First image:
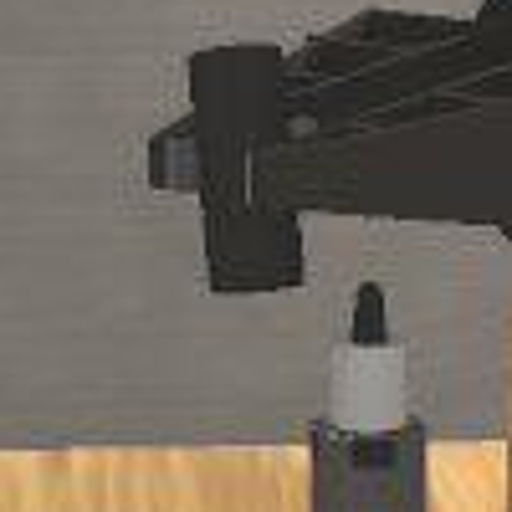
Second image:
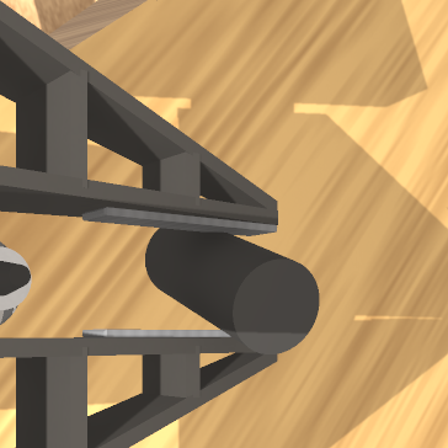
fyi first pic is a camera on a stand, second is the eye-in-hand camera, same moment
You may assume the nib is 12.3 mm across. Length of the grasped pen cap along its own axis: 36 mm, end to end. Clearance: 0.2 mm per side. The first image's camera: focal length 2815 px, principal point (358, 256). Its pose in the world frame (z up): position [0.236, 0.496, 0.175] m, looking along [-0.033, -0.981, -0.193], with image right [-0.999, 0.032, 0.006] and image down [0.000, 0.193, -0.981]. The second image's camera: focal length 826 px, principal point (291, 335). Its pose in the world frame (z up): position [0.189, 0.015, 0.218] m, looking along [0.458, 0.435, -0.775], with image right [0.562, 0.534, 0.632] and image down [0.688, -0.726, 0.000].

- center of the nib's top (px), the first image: (369, 285)
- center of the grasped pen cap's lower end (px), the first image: (257, 288)
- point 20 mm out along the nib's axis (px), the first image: (370, 160)
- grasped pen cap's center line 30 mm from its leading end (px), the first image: (238, 92)
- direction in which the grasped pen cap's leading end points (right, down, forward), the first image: [0.10, 0.99, -0.10]
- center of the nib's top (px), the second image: (19, 275)
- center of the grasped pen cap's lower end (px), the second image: (182, 257)
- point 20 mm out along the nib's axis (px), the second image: (71, 267)
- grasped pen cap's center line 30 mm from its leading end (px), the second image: (258, 297)
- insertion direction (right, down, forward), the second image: [-0.63, 0.00, 0.78]
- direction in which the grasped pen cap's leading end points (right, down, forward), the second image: [-0.50, -0.28, 0.82]
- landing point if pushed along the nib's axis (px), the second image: (170, 258)
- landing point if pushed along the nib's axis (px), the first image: (257, 316)
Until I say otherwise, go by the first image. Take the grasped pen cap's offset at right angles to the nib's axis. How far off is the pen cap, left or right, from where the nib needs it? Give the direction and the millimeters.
17.3 mm left
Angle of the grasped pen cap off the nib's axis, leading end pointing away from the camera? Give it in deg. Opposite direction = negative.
-17
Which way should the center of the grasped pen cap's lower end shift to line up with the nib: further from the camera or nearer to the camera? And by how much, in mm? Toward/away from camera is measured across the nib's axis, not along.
further, 23.2 mm
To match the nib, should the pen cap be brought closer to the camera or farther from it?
Farther
